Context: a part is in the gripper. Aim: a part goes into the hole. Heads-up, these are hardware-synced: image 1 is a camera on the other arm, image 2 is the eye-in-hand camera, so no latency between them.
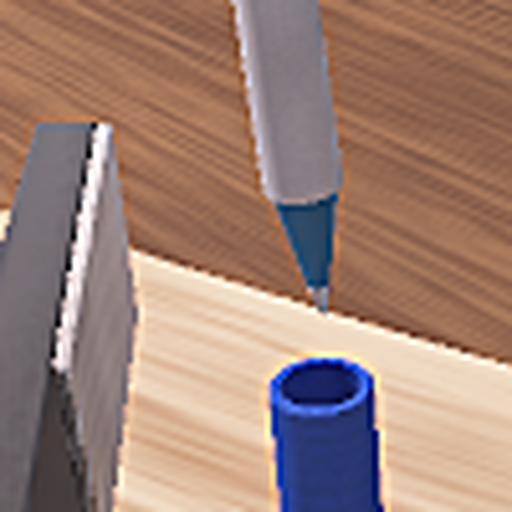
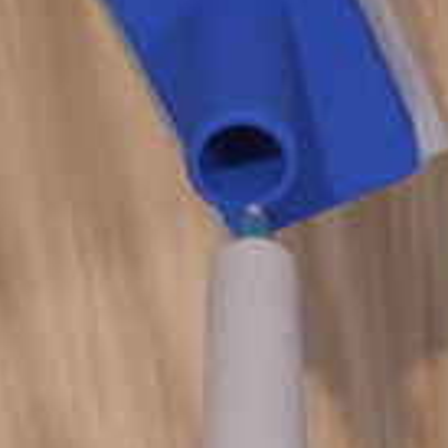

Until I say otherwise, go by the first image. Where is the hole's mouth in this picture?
(321, 384)
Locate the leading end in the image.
(323, 314)
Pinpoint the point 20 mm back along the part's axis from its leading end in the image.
(303, 182)
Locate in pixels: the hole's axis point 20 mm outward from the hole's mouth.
(310, 260)
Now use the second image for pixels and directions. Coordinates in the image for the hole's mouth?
(242, 163)
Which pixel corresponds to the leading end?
(253, 207)
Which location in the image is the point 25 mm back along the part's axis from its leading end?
(253, 301)
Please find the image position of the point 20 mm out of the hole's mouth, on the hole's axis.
(243, 242)
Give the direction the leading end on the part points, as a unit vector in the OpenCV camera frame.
[-0.01, -0.45, 0.89]
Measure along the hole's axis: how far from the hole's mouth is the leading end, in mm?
11 mm
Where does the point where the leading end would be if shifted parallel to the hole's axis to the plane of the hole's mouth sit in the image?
(252, 165)
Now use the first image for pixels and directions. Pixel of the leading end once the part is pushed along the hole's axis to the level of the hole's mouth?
(328, 381)
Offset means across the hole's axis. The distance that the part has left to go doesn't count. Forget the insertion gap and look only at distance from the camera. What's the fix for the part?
Move it toward the camera.
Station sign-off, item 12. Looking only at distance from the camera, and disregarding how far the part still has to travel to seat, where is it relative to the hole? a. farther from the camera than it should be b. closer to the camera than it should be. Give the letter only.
a
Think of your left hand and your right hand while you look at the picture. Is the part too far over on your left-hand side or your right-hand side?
It's too far over on the right-hand side.
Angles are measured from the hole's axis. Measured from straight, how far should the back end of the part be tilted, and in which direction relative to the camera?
2°, toward the camera
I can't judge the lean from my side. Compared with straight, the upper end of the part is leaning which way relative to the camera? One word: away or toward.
away
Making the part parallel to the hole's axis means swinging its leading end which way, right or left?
left
